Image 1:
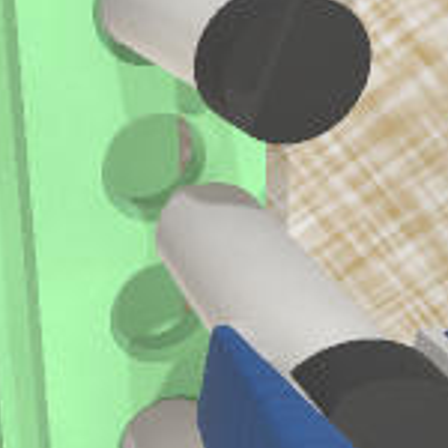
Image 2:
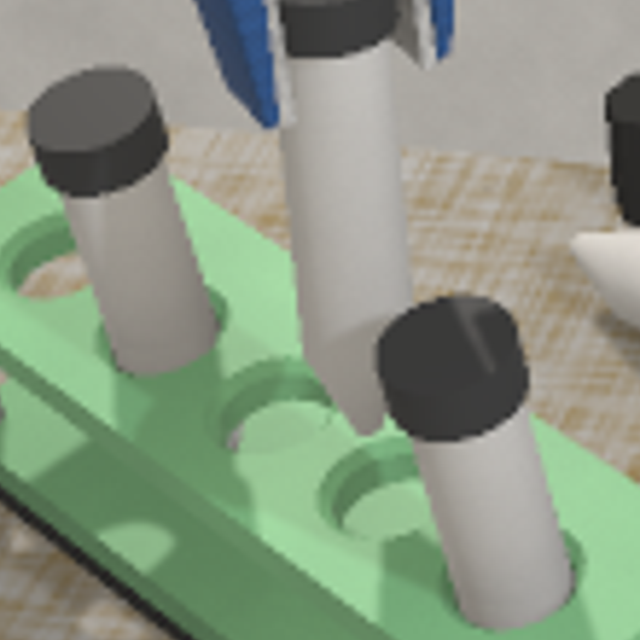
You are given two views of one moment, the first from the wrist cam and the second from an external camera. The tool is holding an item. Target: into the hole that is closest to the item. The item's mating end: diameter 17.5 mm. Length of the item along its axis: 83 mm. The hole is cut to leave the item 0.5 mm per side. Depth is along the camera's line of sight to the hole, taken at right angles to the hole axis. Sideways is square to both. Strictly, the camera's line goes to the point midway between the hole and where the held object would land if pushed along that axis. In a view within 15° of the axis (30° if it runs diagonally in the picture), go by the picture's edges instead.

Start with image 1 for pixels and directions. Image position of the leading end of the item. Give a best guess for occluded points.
(182, 198)
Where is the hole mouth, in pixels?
(161, 164)
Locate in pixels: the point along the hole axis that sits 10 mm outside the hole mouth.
(186, 183)
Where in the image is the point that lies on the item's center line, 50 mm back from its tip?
(285, 327)
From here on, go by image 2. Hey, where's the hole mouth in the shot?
(388, 487)
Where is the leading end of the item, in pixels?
(367, 427)
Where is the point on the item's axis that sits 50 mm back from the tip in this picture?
(341, 155)
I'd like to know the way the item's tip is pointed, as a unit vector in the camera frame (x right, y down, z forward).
[0.05, 0.88, 0.48]
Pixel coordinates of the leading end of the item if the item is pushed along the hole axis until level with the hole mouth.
(383, 477)
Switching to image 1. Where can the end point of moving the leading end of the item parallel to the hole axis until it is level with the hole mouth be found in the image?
(157, 178)
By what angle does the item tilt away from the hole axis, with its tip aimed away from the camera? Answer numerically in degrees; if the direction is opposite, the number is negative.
7.7
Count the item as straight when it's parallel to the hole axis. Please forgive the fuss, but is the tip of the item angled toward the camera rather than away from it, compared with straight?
No
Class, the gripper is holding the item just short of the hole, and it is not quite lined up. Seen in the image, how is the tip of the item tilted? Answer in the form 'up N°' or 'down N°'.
up 5.4°
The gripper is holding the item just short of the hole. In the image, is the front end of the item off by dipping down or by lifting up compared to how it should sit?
up
